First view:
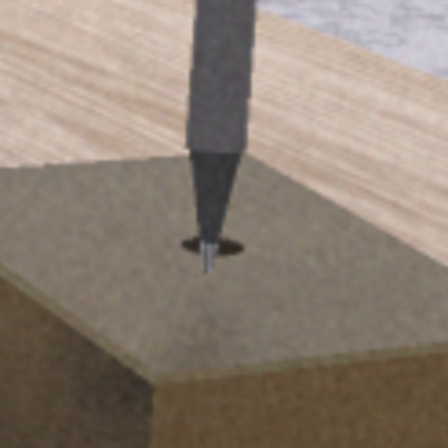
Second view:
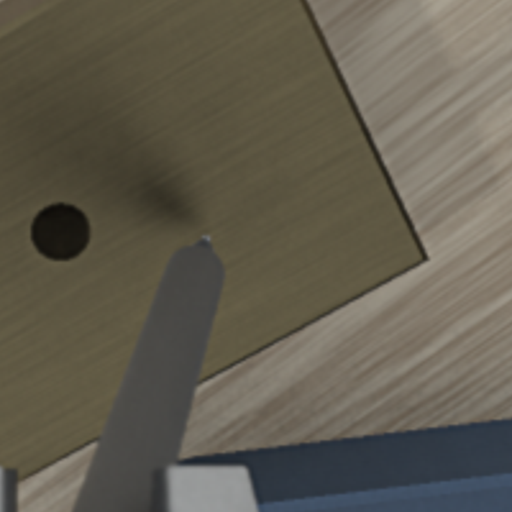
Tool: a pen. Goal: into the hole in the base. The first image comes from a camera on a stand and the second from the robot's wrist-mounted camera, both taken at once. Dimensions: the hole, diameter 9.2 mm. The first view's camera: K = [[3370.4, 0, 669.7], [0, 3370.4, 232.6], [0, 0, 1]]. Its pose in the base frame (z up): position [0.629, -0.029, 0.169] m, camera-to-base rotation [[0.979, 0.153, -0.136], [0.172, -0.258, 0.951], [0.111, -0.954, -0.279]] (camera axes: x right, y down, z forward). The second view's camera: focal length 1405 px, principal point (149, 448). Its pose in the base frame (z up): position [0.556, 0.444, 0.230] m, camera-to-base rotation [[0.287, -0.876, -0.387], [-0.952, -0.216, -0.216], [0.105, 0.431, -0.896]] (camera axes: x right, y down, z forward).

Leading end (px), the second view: (206, 238)

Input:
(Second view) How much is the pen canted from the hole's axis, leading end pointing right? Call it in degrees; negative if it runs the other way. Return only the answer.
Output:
13

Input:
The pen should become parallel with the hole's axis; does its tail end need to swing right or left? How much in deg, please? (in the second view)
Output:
13° right
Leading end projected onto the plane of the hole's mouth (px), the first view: (205, 292)
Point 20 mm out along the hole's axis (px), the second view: (67, 275)
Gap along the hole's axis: 3 mm
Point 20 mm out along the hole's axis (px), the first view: (223, 111)
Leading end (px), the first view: (206, 273)
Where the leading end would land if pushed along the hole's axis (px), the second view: (204, 232)
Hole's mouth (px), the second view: (60, 232)
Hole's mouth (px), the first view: (212, 246)
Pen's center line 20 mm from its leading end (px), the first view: (217, 127)

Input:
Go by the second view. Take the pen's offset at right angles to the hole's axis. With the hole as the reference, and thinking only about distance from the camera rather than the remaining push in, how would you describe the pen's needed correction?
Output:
Closer to the camera
